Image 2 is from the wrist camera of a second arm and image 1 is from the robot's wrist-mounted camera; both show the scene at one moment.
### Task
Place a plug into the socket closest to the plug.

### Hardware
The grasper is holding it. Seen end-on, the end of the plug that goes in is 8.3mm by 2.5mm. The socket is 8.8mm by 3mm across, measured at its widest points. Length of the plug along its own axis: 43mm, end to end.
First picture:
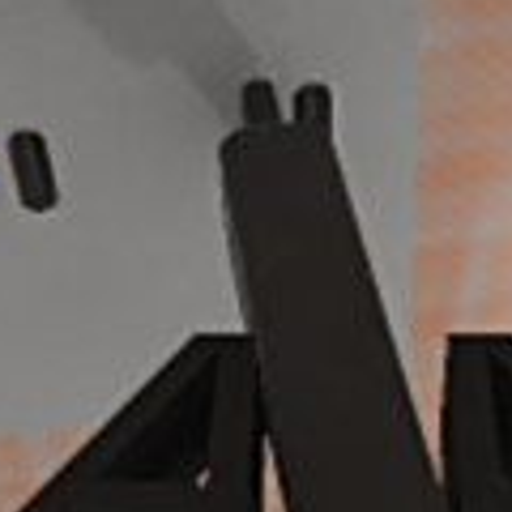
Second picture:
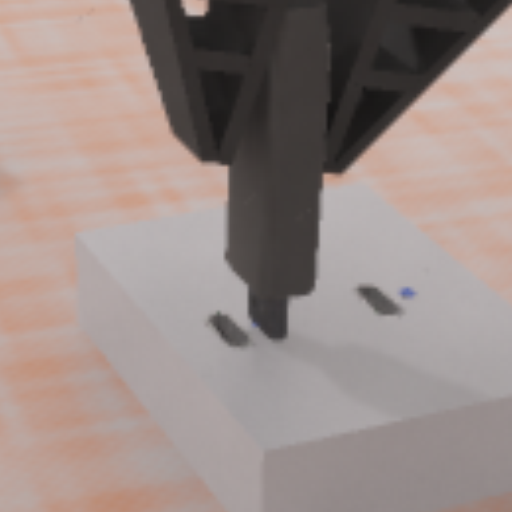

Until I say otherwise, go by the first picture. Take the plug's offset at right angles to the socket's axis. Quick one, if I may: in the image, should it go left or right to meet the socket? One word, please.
right
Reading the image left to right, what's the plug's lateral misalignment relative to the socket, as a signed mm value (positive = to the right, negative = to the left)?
-3.7 mm
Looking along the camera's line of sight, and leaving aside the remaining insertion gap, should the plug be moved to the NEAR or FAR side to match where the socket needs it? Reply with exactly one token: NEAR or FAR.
FAR
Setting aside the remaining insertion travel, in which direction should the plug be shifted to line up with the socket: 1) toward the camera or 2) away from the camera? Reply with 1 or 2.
2
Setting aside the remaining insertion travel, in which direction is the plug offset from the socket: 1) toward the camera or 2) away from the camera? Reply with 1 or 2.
1
